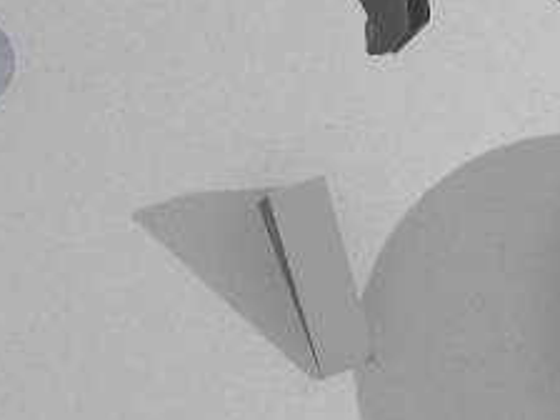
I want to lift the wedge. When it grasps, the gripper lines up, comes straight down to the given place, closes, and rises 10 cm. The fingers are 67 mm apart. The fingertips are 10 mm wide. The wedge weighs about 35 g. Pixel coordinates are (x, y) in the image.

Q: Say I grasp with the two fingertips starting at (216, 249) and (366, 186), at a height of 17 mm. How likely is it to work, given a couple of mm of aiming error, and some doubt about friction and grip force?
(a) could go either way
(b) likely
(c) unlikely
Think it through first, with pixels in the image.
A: Way in: clear.
The fingers overlap it by 20 mm from their tips.
Width at the pads: 23 mm
Once gripped, the pads press on it head-on.
Weight: about 35 g
Center of mass: (311, 254), 17 mm horizontally from the middle of where it's gripped
The pads can hold that.
Answer: b
